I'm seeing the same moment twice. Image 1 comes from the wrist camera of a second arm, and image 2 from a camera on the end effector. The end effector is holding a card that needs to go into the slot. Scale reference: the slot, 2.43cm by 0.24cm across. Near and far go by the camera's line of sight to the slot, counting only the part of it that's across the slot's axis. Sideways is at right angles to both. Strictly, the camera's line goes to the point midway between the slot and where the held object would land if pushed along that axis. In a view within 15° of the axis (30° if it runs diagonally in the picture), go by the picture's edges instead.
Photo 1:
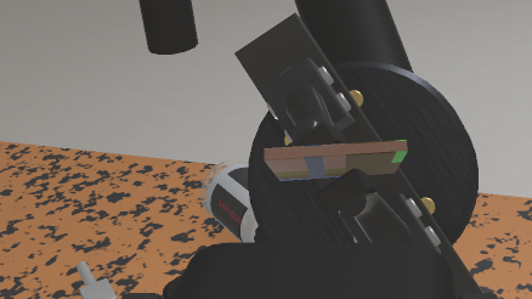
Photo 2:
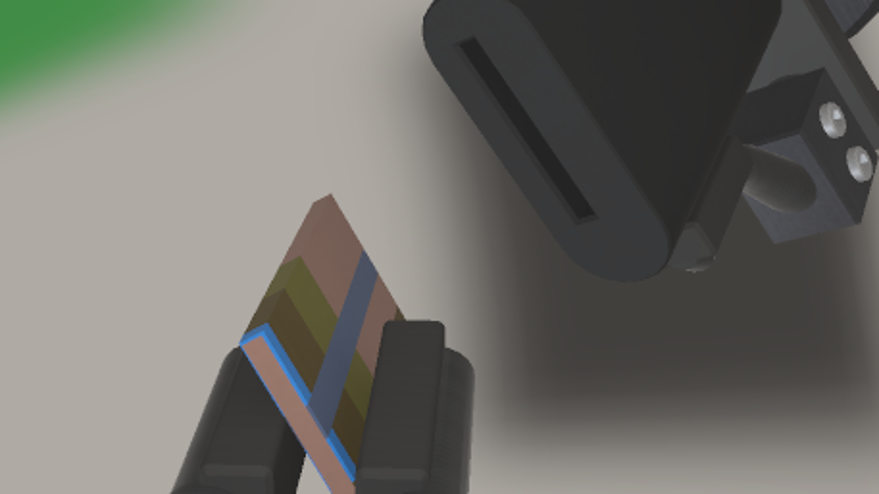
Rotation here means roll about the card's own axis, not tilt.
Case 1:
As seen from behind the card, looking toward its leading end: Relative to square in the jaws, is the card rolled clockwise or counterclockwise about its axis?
Counterclockwise
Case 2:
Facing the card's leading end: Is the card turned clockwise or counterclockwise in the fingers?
Clockwise
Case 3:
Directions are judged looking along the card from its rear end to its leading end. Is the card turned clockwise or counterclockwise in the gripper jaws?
Counterclockwise
